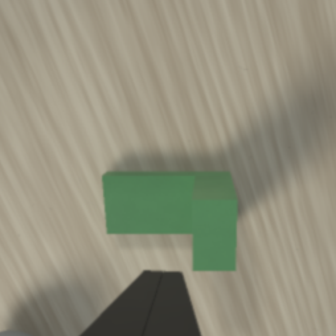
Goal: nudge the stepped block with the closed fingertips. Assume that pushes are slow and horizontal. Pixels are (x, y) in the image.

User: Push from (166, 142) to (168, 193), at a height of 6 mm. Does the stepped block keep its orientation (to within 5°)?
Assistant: No.

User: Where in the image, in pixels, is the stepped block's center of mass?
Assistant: (191, 210)

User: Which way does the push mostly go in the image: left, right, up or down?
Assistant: down
